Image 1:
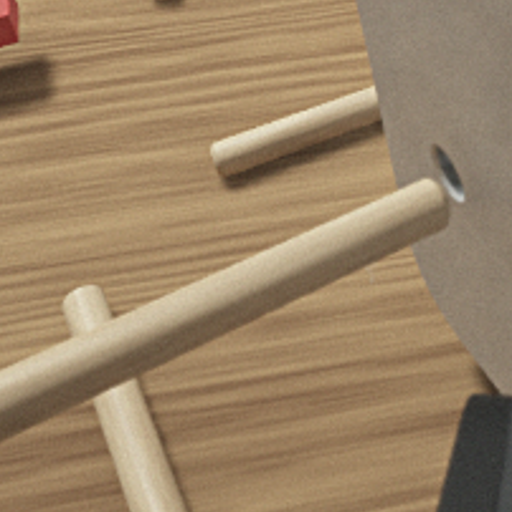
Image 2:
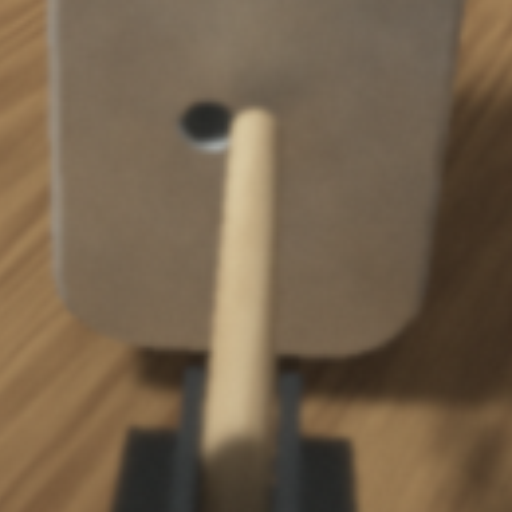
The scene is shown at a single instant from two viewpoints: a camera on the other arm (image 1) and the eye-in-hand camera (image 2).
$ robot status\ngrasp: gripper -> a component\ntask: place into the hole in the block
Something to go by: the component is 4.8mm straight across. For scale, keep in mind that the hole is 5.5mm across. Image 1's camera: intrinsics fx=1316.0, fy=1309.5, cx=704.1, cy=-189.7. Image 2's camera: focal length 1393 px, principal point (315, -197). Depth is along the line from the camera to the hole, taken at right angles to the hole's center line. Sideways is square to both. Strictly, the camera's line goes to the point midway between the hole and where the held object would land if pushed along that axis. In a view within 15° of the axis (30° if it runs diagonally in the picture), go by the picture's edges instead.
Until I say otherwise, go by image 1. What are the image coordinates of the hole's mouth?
(447, 172)

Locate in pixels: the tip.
(440, 201)

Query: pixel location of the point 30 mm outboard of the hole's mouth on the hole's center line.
(136, 348)

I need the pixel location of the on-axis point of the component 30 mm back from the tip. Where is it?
(100, 359)

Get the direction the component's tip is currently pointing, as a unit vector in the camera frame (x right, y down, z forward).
[0.77, -0.24, 0.59]

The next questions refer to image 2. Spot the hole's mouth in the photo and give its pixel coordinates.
(208, 125)

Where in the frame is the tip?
(256, 129)

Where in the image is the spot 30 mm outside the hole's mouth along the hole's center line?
(180, 367)

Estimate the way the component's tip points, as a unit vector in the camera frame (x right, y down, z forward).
[-0.01, -0.32, 0.95]

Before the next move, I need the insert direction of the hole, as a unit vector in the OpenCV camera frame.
[0.01, -0.44, 0.90]

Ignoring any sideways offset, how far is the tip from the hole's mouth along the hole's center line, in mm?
3.2 mm

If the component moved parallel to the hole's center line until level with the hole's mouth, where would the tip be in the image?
(258, 108)

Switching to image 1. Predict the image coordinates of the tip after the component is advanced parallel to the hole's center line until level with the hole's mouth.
(470, 184)

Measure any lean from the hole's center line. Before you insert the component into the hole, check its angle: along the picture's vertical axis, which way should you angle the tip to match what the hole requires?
Up

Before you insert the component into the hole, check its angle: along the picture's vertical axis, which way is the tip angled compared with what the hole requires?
Down

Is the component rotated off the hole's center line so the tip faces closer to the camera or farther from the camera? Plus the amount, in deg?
farther, 6°

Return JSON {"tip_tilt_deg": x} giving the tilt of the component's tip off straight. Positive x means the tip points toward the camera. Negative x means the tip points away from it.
{"tip_tilt_deg": -6}

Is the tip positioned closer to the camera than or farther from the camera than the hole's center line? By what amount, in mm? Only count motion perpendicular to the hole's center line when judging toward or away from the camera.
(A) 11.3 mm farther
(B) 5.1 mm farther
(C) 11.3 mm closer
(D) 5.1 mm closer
D

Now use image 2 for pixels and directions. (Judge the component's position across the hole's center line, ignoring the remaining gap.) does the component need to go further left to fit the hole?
yes

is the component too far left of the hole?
no
